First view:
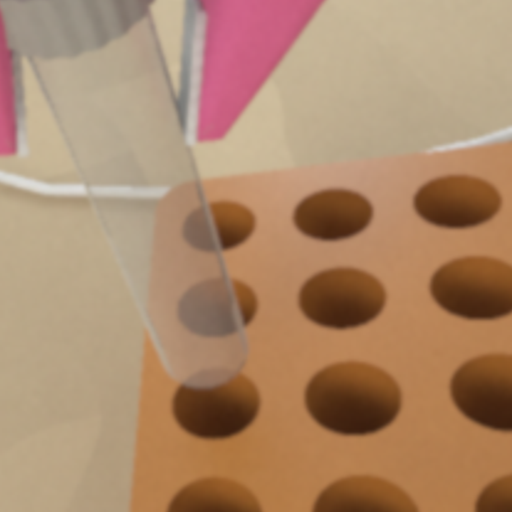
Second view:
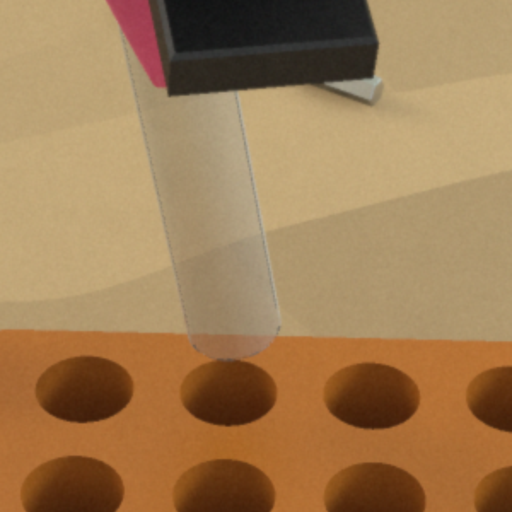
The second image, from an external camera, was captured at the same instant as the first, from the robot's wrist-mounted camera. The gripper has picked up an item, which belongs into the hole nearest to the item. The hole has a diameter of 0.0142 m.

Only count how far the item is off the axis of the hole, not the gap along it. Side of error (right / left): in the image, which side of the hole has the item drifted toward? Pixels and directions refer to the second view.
Right
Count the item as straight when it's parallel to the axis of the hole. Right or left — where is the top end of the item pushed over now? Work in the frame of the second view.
It is pushed over to the left.
